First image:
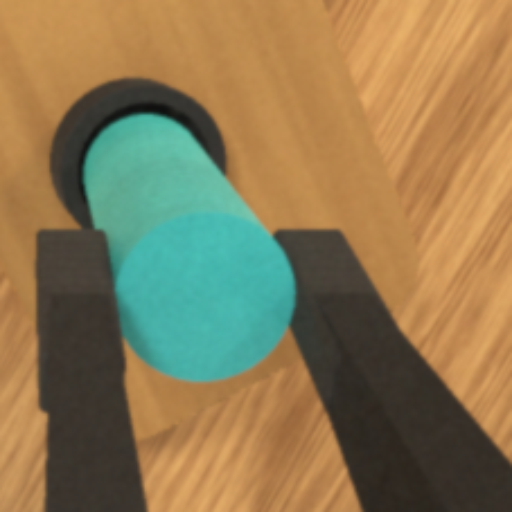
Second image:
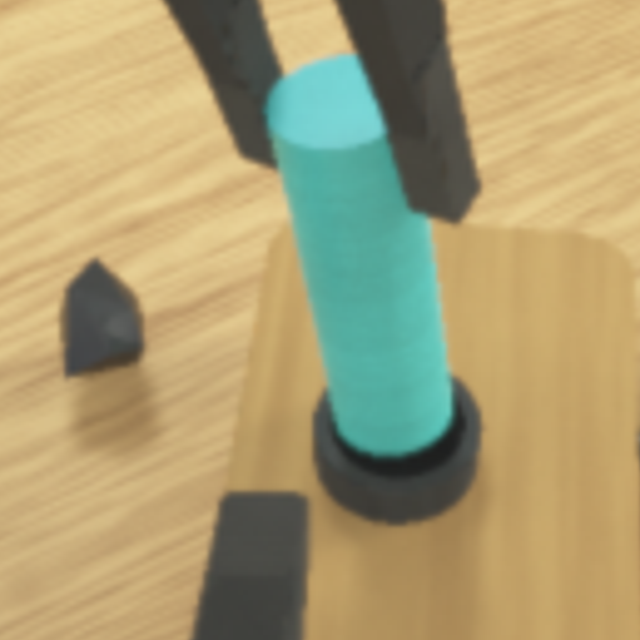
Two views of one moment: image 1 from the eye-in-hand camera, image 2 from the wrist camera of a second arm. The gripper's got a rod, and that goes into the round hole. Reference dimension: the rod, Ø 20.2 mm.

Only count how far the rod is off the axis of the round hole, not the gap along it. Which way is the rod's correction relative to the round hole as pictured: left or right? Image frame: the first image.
Right

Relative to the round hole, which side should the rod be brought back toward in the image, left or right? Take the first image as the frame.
Right

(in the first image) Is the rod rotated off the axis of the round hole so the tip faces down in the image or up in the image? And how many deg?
1° up

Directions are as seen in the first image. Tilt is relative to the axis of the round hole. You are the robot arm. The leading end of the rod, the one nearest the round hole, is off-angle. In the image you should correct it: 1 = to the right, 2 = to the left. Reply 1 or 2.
2

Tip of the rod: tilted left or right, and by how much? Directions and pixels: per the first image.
Right by 9°
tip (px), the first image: (144, 173)
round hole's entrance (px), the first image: (144, 170)
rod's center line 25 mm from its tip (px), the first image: (162, 211)
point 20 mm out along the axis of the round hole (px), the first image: (178, 196)
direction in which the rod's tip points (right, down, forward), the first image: [0.00, -0.26, 0.97]
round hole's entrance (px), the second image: (397, 422)
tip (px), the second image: (393, 408)
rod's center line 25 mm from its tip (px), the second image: (375, 304)
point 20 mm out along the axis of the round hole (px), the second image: (401, 348)
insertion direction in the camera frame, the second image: [-0.01, 0.56, 0.83]
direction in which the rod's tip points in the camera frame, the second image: [0.13, 0.61, 0.78]
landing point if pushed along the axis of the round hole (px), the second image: (392, 419)
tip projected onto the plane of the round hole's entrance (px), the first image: (139, 170)

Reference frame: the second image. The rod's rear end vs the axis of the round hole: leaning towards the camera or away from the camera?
away

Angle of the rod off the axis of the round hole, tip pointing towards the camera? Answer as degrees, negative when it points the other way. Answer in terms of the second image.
4
